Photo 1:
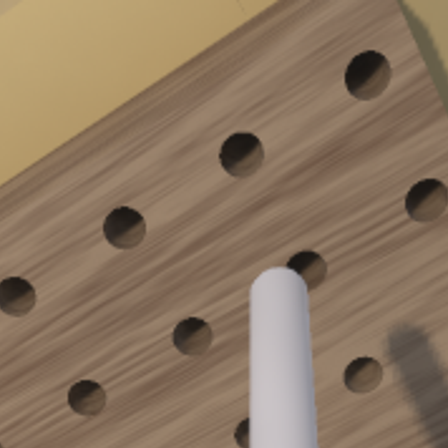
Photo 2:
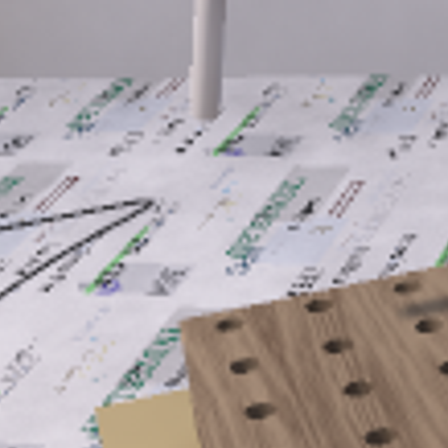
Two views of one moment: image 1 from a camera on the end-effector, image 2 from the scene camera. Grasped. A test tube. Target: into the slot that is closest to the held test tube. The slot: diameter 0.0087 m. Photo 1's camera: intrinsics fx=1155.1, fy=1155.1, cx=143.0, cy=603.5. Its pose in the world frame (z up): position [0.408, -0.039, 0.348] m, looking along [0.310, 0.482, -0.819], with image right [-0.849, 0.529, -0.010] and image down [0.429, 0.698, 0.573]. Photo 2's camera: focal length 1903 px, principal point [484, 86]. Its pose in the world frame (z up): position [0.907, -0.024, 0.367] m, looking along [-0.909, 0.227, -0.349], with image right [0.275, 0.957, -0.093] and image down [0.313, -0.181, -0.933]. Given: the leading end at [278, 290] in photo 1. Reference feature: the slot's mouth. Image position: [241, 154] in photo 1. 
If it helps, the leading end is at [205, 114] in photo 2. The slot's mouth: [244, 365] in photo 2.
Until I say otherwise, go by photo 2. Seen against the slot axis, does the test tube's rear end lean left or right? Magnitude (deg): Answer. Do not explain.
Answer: 10 degrees right
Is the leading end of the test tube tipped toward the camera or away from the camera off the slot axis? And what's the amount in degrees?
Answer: 8 degrees away
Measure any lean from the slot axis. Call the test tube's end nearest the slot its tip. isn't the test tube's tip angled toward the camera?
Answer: no
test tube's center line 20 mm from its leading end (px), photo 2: [208, 47]
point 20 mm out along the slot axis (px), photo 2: [234, 302]
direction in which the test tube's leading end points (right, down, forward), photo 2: [-0.11, 0.89, 0.45]
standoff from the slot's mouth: 7.64 cm
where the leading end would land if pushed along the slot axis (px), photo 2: [244, 364]
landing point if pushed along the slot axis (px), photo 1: [244, 153]
